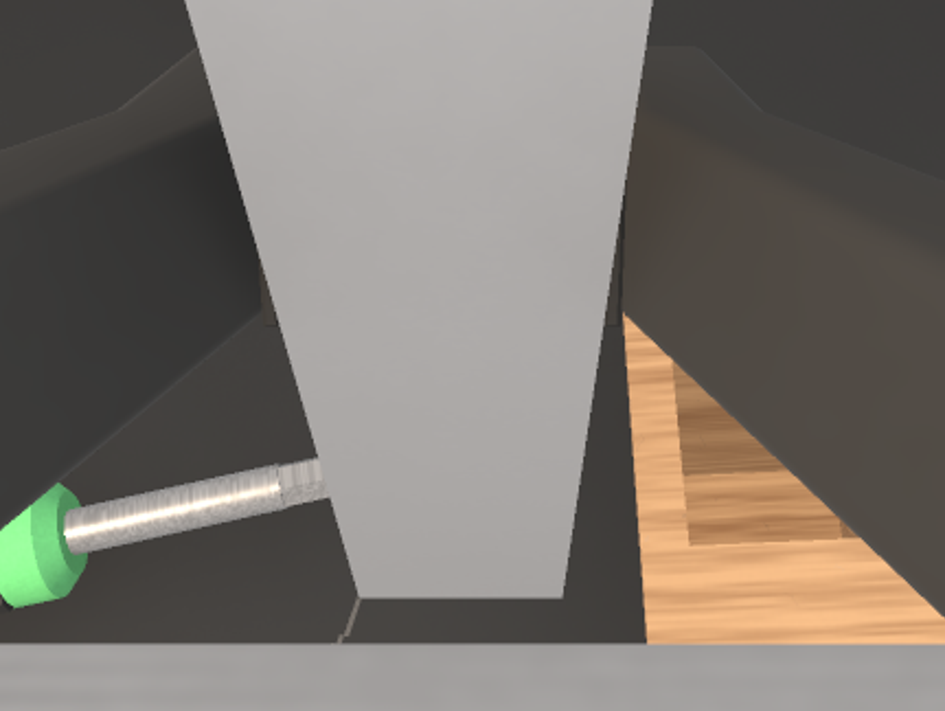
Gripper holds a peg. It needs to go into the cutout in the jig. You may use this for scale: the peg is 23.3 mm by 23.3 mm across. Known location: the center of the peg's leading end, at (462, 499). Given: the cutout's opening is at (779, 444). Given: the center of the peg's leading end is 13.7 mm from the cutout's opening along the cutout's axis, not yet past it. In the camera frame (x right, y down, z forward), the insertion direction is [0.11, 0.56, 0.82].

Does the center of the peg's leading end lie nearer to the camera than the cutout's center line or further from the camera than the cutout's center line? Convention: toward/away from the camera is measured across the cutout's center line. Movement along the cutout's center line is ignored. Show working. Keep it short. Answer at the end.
Bottom at (462, 499), cutout at (779, 444)
Gap along the axis ≈ 13.7 mm
Pushed straight in, it lands at (476, 537)
Its miss has a component of 75.3 px nearer to the camera
Scale that way ≈ 7.47 px/mm
Offset = 75.3 / 7.47 = 10.1 mm
So: nearer
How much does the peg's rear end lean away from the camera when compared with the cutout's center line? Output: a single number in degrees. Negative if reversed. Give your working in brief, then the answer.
Bottom at (462, 499)
50 mm back along its center line: (450, 296)
If it were straight, that would be at (386, 297)
The difference has a component of 1.5 px nearer to the camera
At about 10.0 px/mm, that's 1.5 / 10.0 = 0.2 mm
Its rear end leans asin(0.2 / 50) = 0° that way
So: 0
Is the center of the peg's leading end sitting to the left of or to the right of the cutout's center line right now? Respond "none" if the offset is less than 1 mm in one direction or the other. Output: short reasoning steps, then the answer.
Bottom at (462, 499), cutout at (779, 444)
Gap along the axis ≈ 13.7 mm
Pushed straight in, it lands at (476, 537)
Its miss has a component of 309.0 px to the left
Scale that way ≈ 7.76 px/mm
Offset = 309.0 / 7.76 = 39.8 mm
So: left
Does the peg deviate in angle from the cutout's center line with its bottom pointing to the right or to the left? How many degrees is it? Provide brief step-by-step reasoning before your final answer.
Bottom at (462, 499)
50 mm back along its center line: (450, 296)
If it were straight, that would be at (386, 297)
The difference has a component of 64.2 px to the right
At about 11.27 px/mm, that's 64.2 / 11.27 = 5.7 mm
Its rear end leans asin(5.7 / 50) = 7° that way, so its bottom points to the left
So: 7 degrees left
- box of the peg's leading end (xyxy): [359, 408, 562, 597]
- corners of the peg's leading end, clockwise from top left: (370, 408), (556, 408), (562, 597), (359, 597)
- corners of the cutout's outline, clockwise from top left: (671, 361), (862, 350), (897, 536), (689, 545)
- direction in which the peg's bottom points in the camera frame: [0.00, 0.56, 0.83]
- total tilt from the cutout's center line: 7 degrees
